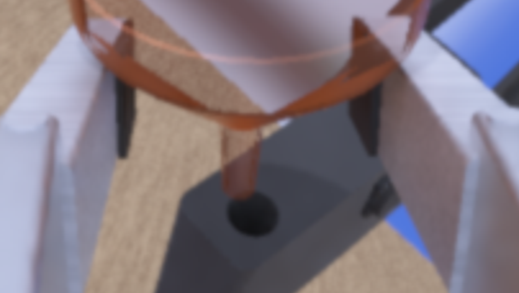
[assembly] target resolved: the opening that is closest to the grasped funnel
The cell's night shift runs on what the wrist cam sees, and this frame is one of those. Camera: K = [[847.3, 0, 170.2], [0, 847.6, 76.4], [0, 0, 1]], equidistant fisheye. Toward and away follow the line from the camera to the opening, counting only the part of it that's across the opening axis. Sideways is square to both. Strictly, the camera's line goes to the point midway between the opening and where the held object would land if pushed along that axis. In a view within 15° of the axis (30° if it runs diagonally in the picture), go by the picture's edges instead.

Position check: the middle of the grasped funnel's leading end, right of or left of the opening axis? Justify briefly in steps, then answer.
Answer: Tip at (238, 186), opening at (253, 213)
Gap along the axis ≈ 10.0 mm
Pushed straight in, it lands at (228, 212)
Its miss has a component of 23.1 px left
Scale that way ≈ 4.91 px/mm
Offset = 23.1 / 4.91 = 4.7 mm
Answer: Left
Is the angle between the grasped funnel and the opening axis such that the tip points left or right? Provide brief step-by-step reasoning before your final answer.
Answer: Tip at (238, 186)
30 mm back along its center line: (243, 84)
If it were straight, that would be at (274, 88)
The difference has a component of 30.3 px left
At about 6.02 px/mm, that's 30.3 / 6.02 = 5.0 mm
Its rear end leans asin(5.0 / 30) = 10° that way, so its tip points right
Answer: Right
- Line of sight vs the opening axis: 33°
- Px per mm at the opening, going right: 4.9
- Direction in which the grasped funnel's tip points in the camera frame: [0.03, 0.66, 0.75]
